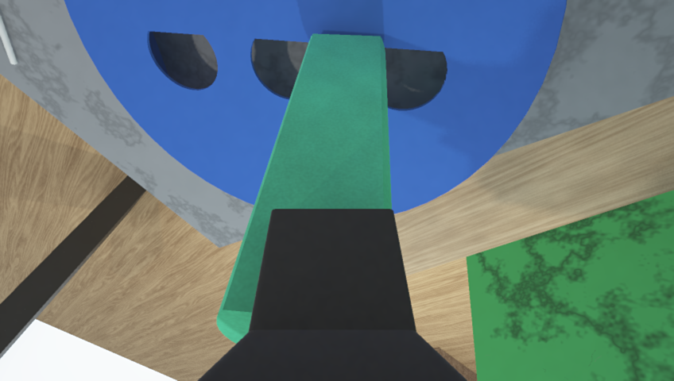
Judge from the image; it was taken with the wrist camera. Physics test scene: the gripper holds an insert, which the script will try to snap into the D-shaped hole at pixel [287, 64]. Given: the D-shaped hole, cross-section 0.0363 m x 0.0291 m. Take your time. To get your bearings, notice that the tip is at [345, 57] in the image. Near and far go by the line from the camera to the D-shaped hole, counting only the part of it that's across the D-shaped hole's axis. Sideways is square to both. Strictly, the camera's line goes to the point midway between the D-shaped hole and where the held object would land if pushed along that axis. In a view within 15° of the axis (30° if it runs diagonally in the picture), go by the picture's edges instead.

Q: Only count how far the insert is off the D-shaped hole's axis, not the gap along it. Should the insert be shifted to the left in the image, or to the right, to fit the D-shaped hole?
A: It should be shifted to the left.

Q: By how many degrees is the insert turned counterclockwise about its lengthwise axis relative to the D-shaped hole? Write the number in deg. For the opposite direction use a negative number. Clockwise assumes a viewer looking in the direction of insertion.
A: -1

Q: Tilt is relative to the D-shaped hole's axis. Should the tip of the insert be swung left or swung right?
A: It should be swung right.

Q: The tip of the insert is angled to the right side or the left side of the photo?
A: It is angled to the left side.

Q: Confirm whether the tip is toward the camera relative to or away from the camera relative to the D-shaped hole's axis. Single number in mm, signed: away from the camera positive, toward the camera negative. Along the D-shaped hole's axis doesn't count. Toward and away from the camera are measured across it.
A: -22

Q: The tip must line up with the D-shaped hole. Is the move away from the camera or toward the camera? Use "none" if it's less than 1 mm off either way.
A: away
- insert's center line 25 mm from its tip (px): [341, 87]
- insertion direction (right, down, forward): [0.21, -0.68, 0.70]
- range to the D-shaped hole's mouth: 16.7 cm
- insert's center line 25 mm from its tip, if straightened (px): [333, 84]
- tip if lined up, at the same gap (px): [283, 69]
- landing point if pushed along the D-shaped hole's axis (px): [347, 53]
